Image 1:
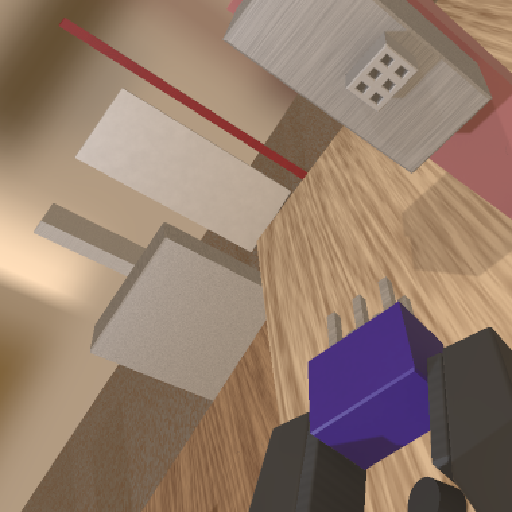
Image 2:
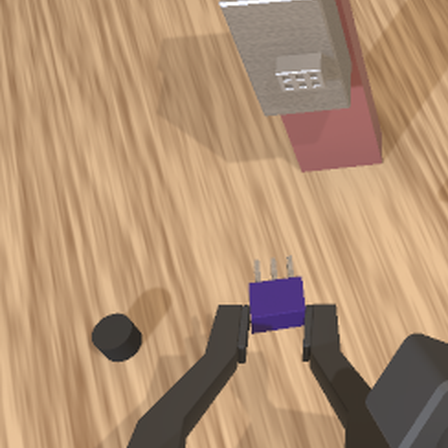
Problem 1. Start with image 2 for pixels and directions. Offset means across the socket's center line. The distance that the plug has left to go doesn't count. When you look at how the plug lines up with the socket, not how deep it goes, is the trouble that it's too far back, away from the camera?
No
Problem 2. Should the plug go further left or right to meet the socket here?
right
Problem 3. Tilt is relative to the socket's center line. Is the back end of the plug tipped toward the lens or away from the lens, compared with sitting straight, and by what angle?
Toward the lens, 2°
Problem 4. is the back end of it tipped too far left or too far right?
right
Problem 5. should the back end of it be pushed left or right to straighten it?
left
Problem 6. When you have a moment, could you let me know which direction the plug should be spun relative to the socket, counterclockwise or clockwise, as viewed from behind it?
Counterclockwise
